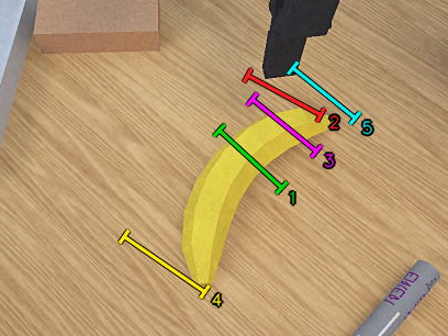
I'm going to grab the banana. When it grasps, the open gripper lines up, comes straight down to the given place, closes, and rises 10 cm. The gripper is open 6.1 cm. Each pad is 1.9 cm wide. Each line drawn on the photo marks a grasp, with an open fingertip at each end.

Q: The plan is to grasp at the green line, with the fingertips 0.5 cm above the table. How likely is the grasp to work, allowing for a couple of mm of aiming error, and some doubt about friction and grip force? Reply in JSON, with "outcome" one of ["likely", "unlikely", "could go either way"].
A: {"outcome": "likely"}
